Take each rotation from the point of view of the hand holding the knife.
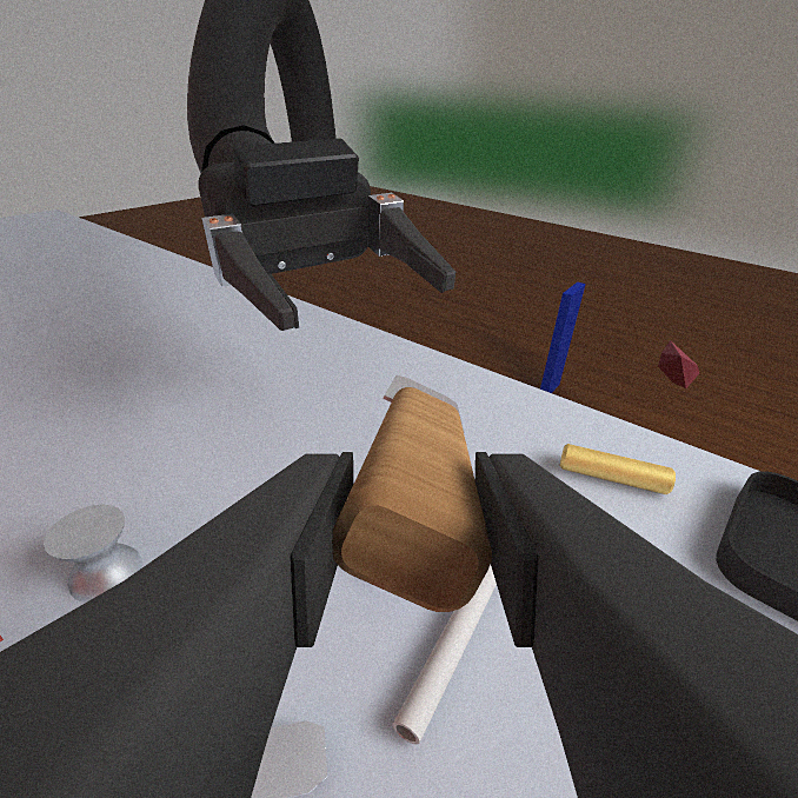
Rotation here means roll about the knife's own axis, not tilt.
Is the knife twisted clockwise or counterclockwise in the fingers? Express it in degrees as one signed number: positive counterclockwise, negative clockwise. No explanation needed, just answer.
-25
